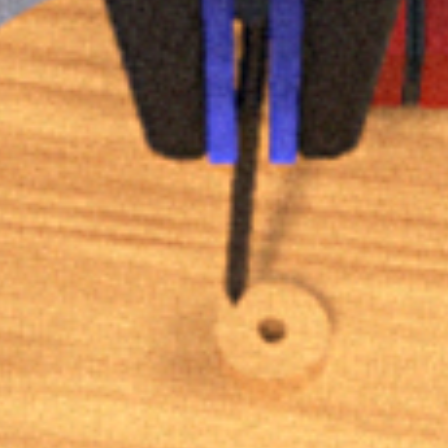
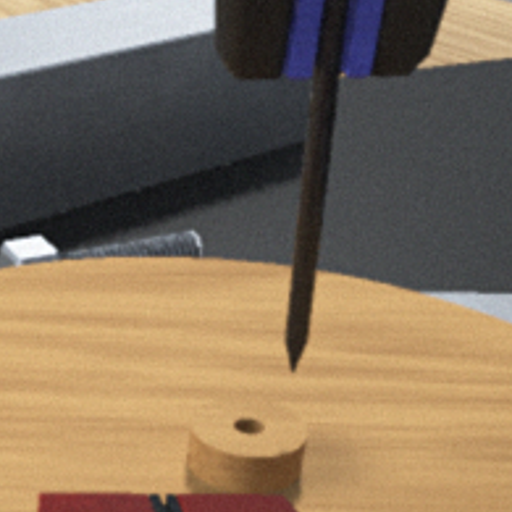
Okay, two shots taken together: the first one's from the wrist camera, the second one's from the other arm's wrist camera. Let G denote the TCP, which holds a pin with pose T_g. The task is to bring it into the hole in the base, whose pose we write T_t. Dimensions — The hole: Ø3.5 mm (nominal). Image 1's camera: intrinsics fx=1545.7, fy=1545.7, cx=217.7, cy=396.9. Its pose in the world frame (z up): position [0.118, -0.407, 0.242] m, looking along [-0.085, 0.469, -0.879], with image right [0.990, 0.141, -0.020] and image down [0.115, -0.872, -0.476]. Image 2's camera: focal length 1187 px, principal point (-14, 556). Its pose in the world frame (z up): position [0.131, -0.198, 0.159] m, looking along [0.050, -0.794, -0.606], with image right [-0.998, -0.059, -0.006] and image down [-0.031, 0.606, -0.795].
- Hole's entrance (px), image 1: (271, 329)
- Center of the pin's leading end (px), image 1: (234, 306)
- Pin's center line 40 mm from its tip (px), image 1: (252, 66)
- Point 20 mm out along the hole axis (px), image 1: (274, 230)
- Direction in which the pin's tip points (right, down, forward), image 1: [-0.03, 0.48, 0.88]
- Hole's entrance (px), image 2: (249, 426)
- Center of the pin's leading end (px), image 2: (292, 371)
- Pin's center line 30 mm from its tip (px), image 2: (324, 94)
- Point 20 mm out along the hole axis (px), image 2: (273, 259)
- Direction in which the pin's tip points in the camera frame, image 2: [0.06, 0.79, 0.61]
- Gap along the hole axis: 6.4 mm
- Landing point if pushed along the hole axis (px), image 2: (284, 421)
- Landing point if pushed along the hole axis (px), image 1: (234, 335)

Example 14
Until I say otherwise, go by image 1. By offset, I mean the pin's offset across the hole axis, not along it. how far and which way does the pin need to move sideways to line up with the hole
4.3 mm right

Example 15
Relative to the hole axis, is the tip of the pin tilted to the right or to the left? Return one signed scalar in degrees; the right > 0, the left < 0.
-3

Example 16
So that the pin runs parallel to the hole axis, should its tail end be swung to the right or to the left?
Left
